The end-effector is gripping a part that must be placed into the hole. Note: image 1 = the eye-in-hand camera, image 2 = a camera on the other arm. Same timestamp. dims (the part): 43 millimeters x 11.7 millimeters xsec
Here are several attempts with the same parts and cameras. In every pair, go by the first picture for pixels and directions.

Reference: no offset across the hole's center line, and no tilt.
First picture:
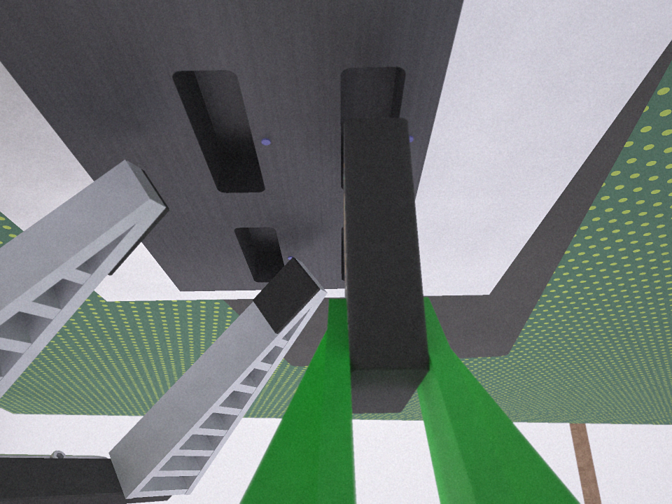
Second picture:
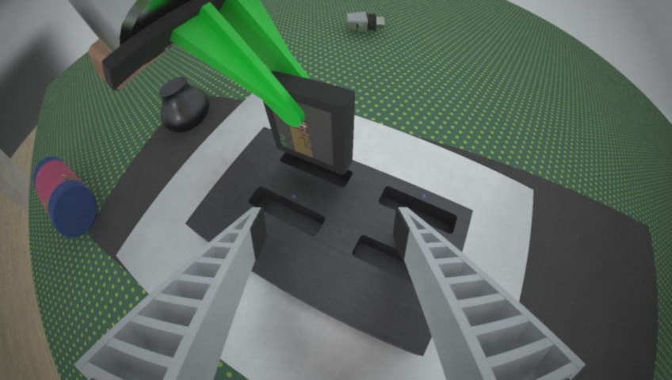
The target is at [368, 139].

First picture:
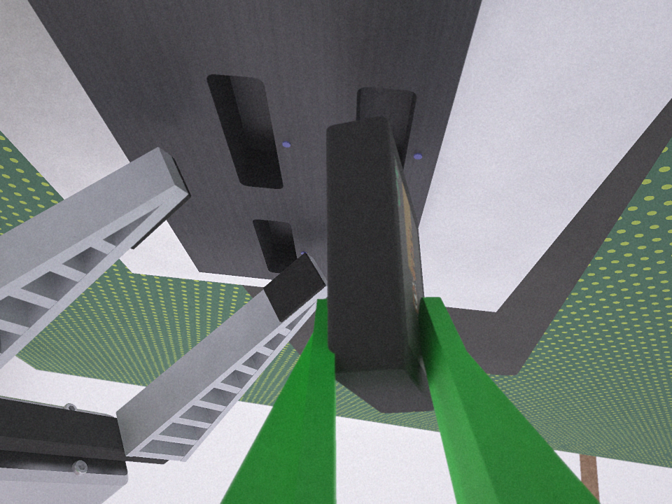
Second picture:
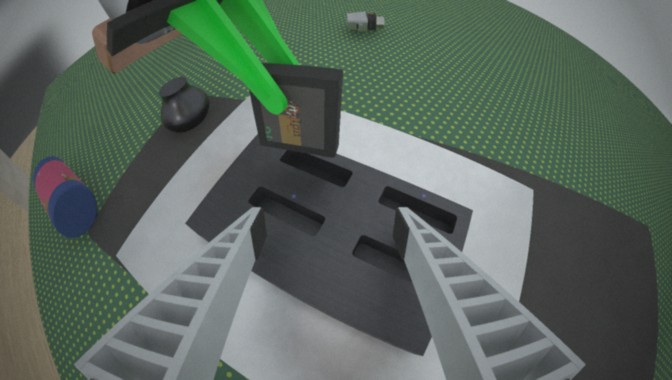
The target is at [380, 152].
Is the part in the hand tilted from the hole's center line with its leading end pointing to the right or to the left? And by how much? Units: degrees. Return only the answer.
Left, 7.6°
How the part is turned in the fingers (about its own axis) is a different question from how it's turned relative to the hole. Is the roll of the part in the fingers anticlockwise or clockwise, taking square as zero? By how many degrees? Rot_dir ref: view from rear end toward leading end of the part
Anticlockwise, 14.8°
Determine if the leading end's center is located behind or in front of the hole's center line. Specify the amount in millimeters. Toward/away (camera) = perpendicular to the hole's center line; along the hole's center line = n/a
In front, 8.9 mm
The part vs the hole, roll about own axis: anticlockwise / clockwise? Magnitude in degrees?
Anticlockwise, 14.8°
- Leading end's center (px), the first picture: [378, 182]
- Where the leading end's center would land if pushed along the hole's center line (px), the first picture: [383, 128]
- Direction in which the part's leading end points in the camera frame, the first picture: [-0.01, -0.91, 0.42]

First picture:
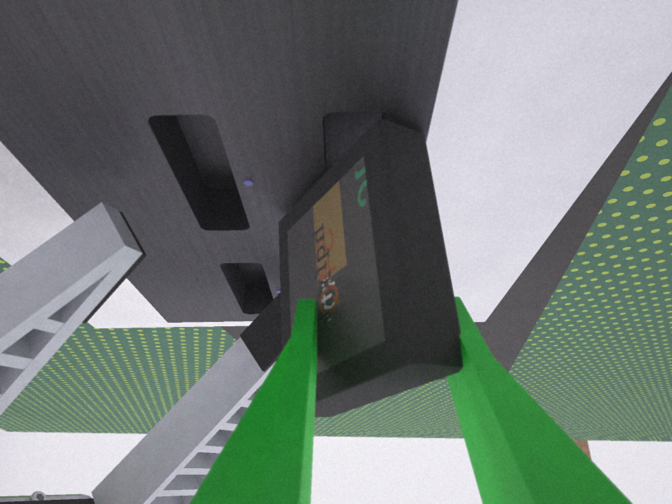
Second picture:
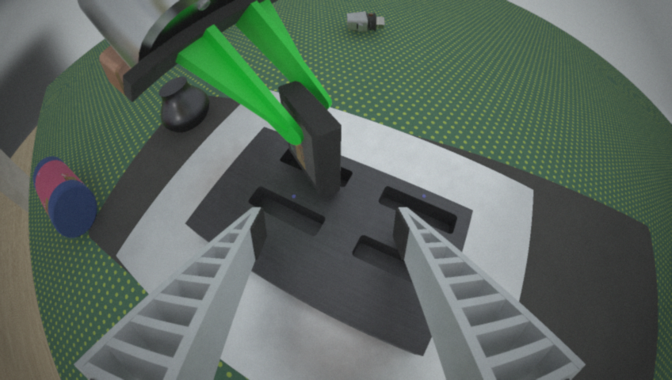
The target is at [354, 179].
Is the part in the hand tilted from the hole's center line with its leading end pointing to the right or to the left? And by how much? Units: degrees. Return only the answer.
Left, 3.4°
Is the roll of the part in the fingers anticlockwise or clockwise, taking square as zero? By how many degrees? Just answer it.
Clockwise, 31.9°
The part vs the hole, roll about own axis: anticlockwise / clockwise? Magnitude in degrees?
Clockwise, 31.9°
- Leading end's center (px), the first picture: [343, 184]
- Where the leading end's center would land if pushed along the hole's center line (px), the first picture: [343, 180]
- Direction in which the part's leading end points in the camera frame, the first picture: [-0.07, -0.89, 0.44]

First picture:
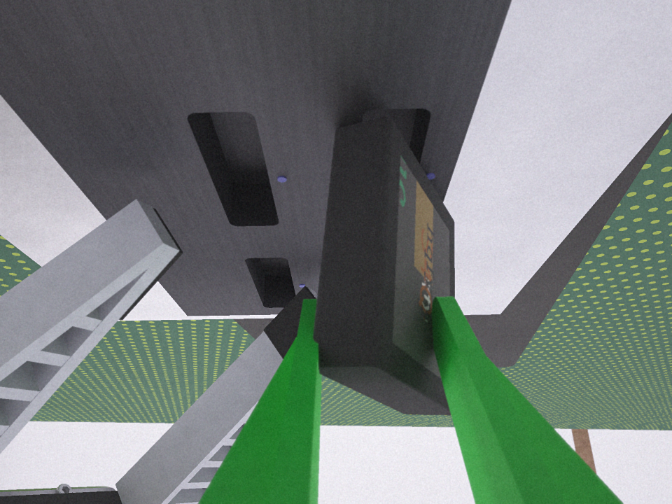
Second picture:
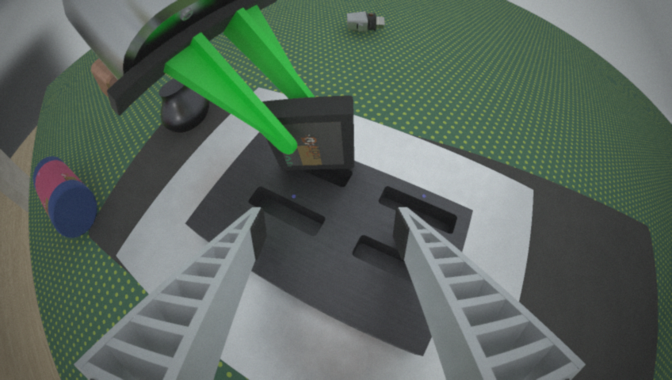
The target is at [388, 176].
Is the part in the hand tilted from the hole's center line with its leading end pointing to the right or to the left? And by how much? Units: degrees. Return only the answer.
Right, 5.7°
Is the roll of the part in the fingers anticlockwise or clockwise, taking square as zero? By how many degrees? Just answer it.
Anticlockwise, 26.4°
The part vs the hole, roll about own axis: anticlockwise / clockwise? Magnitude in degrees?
Anticlockwise, 26.4°
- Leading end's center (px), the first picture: [401, 182]
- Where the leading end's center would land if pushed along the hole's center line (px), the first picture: [401, 176]
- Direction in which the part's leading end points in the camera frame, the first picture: [0.09, -0.90, 0.42]

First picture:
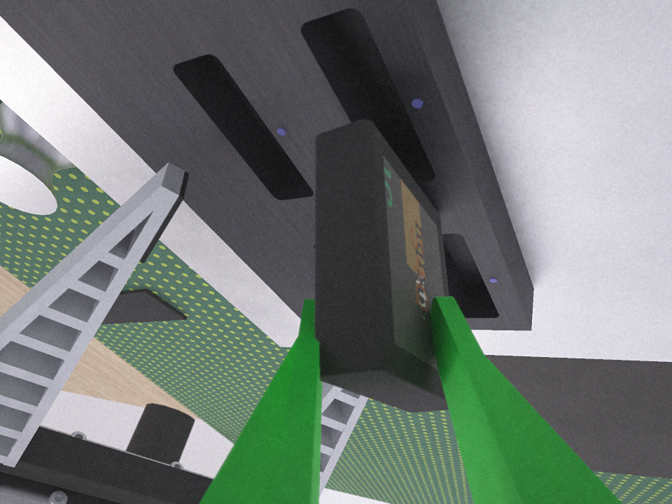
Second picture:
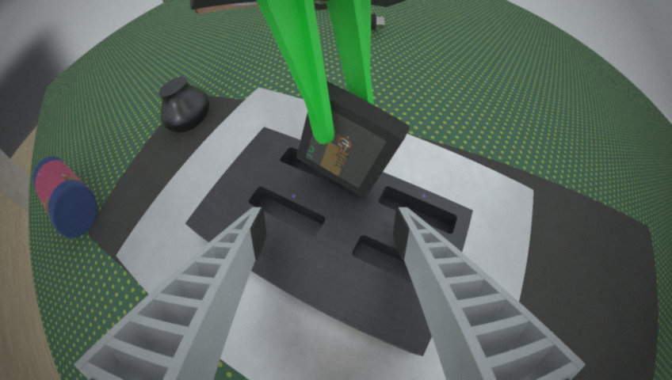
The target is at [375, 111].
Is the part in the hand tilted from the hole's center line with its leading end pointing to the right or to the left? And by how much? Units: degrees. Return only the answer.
Left, 15.7°
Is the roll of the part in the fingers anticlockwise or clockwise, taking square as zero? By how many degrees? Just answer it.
Anticlockwise, 27.0°
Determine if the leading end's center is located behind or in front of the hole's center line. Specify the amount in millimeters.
Behind, 12.8 mm
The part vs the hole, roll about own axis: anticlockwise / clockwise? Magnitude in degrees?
0.0°
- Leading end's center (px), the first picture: [385, 181]
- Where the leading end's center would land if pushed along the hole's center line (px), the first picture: [390, 161]
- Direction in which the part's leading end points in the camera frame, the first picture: [-0.01, -0.91, 0.42]
